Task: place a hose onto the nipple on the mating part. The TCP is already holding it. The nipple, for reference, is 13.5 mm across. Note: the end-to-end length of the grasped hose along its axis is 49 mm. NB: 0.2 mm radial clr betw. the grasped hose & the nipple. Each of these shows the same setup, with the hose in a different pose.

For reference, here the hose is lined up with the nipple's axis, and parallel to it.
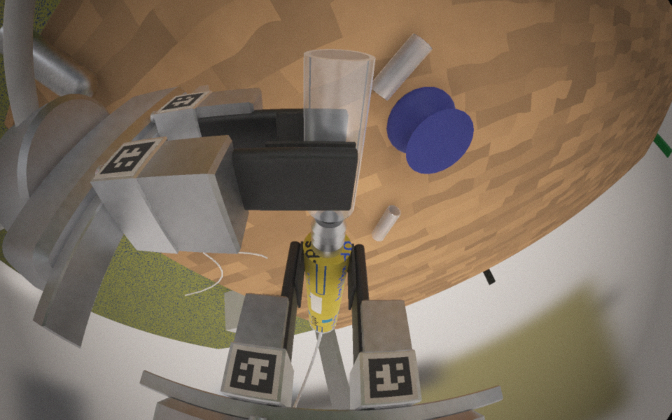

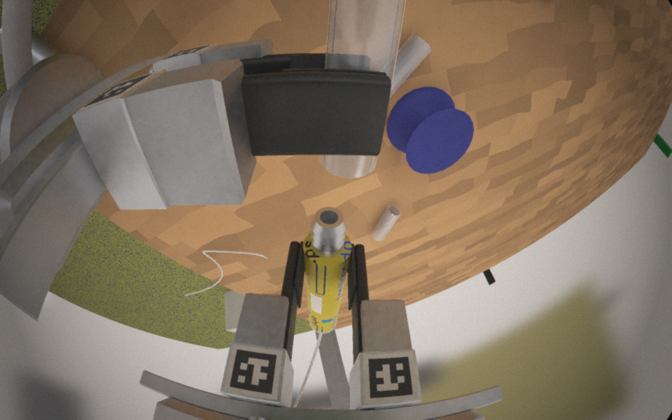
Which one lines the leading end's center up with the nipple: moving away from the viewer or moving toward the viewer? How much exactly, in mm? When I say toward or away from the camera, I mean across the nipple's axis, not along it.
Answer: 1 mm toward

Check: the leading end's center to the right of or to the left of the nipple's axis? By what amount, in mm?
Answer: 4 mm right
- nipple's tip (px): [329, 217]

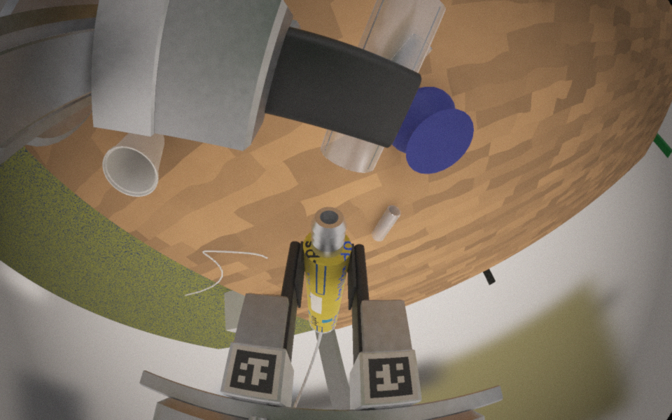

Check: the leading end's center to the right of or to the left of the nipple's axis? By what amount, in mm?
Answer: 4 mm right
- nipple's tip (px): [329, 217]

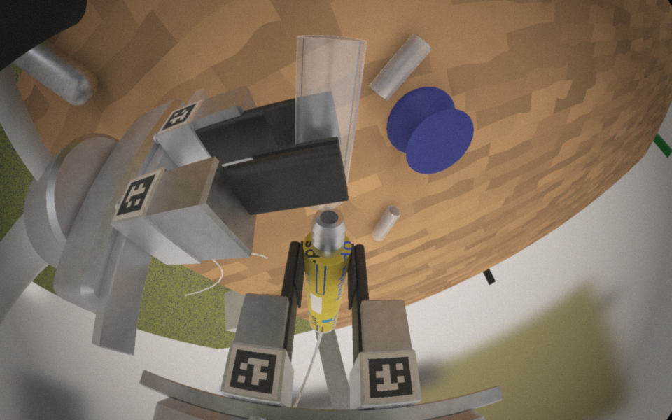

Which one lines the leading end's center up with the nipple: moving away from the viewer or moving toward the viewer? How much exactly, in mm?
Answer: 1 mm toward

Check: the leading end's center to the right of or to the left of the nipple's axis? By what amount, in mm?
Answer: 3 mm left
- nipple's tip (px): [329, 217]

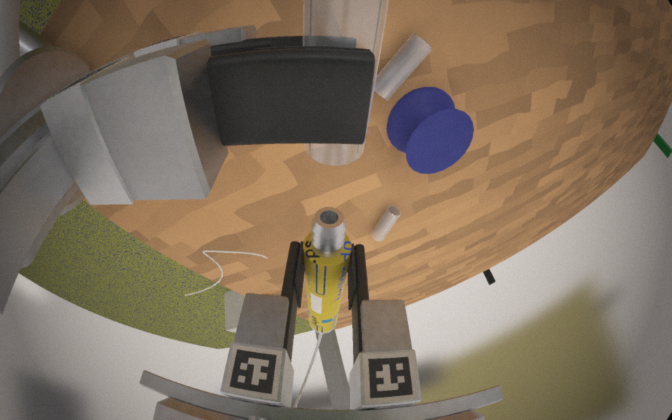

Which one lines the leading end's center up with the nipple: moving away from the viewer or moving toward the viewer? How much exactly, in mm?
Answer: 0 mm

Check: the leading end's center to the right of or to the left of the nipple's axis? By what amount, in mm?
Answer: 0 mm
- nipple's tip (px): [329, 217]

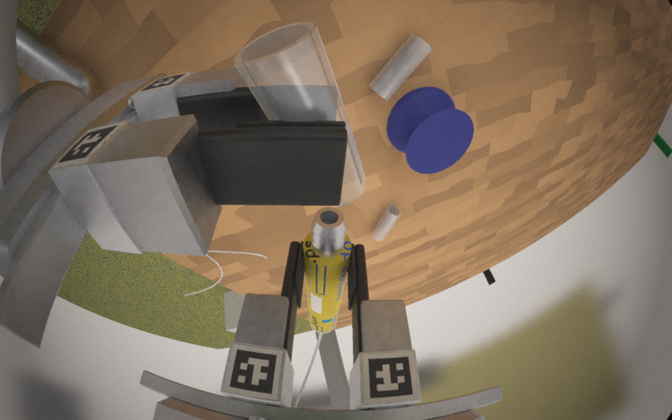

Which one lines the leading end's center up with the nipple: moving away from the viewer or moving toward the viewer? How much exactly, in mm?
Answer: 0 mm

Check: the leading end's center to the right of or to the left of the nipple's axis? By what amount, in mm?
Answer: 3 mm right
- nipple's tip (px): [329, 217]
